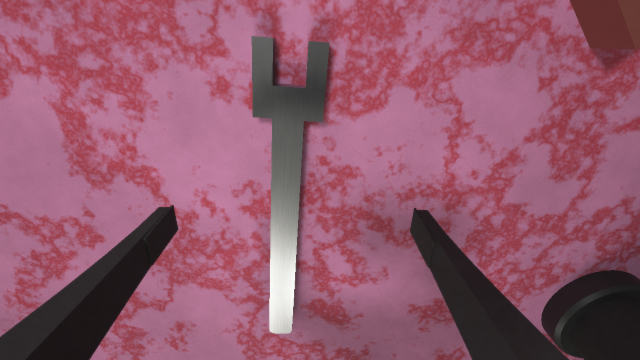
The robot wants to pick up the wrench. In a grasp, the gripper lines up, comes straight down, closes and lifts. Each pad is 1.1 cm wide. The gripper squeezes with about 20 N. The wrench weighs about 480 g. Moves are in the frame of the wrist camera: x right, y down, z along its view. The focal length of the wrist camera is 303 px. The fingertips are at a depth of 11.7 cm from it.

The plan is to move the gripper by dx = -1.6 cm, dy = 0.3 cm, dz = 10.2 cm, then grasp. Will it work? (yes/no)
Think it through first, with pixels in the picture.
Open fingertips: (221, 204) and (347, 205)
Their height above the table: 0.7 cm
Way in: clear.
The fingers overlap it by 0.5 cm from their tips.
Width at the pads: 1.9 cm
Once gripped, the pads press on it head-on.
Weight: about 480 g
Center of mass: (285, 202), 0.2 cm horizontally from the middle of where it's gripped
The pads can hold that.
Answer: yes
